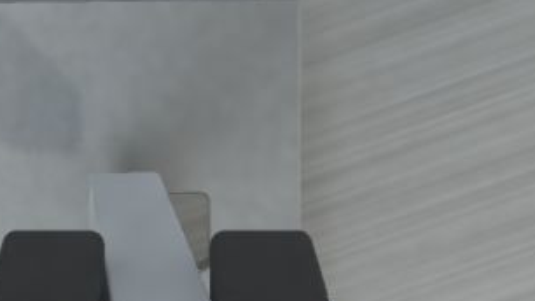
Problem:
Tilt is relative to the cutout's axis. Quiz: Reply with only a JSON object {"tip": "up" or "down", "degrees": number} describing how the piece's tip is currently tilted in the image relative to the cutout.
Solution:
{"tip": "down", "degrees": 2.2}

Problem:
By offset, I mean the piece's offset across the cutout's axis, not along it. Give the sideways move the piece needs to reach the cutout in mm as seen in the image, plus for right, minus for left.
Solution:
+5.1 mm

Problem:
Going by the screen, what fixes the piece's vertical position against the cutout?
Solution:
Bring it lower

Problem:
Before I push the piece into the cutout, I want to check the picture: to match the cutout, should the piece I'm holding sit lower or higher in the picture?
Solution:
lower

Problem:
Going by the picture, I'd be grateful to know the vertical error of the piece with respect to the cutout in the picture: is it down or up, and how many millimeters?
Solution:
Up, 4.4 mm

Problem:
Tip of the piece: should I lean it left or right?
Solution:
Right.

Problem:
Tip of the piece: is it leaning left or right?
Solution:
Left.

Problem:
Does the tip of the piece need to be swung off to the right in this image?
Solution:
Yes.
